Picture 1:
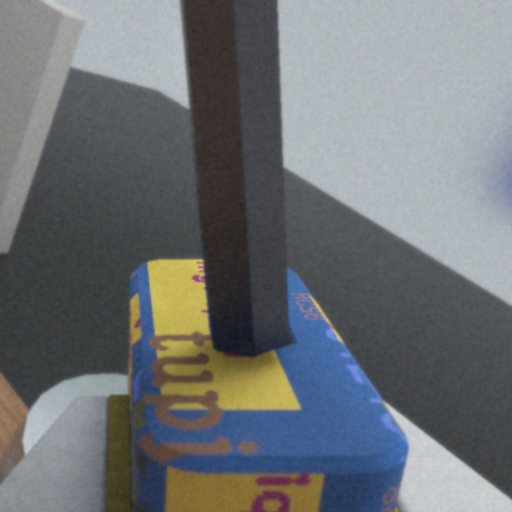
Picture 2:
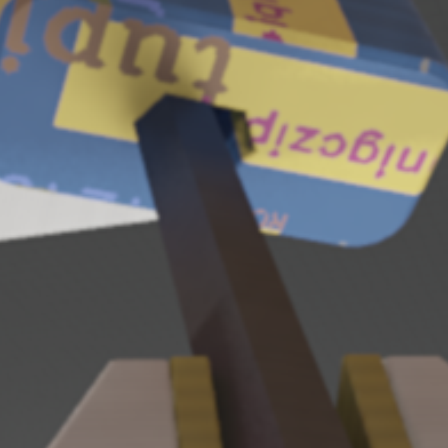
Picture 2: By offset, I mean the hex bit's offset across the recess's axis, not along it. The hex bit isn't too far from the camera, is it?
No, it isn't.
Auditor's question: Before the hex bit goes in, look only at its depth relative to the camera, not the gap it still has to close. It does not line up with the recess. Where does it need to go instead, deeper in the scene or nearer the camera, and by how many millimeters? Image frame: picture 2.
Deeper in the scene, 2 mm
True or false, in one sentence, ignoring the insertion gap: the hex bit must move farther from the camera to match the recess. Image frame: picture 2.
True, it must move farther from the camera.
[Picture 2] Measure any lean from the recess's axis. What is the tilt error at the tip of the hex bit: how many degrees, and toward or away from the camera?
7° away from the camera
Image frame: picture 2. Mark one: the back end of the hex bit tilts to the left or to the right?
right
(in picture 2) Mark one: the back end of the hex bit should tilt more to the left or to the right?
left
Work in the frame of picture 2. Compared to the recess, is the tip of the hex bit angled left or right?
Left.
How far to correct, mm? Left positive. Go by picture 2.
-3 mm
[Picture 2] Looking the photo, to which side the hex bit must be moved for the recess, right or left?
Right
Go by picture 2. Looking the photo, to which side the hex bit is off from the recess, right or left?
Left
